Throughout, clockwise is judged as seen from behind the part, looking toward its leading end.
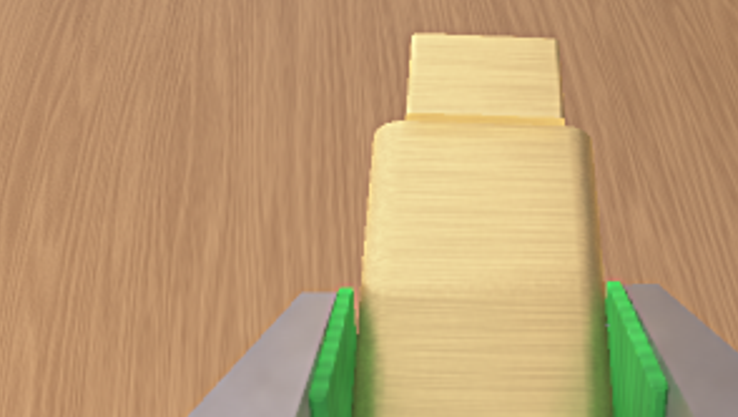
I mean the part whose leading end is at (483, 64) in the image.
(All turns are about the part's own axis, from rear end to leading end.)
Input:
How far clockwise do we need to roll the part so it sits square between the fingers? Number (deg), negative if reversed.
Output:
-2
